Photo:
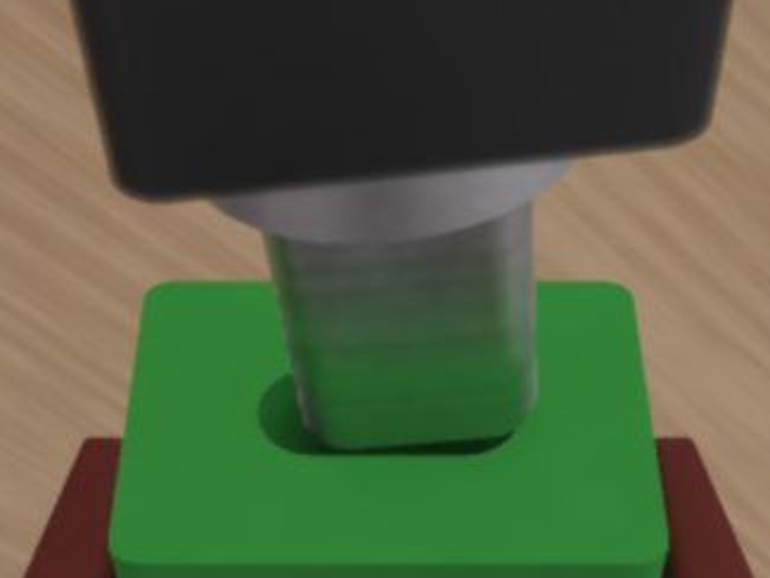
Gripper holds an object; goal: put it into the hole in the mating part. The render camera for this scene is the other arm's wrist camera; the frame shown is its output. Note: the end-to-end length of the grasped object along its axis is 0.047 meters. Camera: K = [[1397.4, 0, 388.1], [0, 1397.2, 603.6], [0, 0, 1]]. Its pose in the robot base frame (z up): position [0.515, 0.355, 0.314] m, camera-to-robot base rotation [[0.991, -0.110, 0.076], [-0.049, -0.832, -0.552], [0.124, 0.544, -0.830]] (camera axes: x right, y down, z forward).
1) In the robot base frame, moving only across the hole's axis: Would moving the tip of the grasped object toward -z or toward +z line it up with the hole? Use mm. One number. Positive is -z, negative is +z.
0.8
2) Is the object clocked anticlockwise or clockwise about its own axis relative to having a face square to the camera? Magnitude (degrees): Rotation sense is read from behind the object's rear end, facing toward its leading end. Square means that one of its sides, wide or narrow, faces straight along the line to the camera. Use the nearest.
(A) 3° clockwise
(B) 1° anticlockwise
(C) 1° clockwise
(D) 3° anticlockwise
A
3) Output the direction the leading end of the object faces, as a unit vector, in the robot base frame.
[0.10, -0.92, -0.38]
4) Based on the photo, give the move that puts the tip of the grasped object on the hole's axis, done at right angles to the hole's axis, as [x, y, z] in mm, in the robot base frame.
[-1.3, 0.3, -0.8]
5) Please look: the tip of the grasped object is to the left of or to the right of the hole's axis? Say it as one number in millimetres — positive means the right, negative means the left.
1.5
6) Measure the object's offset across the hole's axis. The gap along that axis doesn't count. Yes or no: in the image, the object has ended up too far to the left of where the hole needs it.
No
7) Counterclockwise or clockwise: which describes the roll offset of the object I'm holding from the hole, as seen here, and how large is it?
Counterclockwise, 2°.
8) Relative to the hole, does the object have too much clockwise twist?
No.
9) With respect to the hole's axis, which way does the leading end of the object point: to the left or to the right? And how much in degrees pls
6° right
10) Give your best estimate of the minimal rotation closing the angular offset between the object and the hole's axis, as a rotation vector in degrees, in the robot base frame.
[0, 2, -5]
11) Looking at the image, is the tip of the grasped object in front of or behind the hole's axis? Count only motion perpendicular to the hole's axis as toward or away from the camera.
In front
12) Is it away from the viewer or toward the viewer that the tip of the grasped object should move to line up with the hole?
Away
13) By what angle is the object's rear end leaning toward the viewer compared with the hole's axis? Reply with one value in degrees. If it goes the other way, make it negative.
1
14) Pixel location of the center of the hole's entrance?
[388, 411]
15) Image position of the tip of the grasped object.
[419, 411]
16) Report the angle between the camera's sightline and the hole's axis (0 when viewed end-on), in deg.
43
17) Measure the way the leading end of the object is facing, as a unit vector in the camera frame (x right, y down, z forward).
[0.10, 0.55, 0.83]
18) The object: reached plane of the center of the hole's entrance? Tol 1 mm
Yes
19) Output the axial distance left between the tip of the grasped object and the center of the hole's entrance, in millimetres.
0.7
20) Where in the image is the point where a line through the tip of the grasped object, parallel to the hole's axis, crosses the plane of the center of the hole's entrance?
[419, 421]
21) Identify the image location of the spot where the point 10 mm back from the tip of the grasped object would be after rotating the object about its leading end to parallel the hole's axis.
[424, 244]
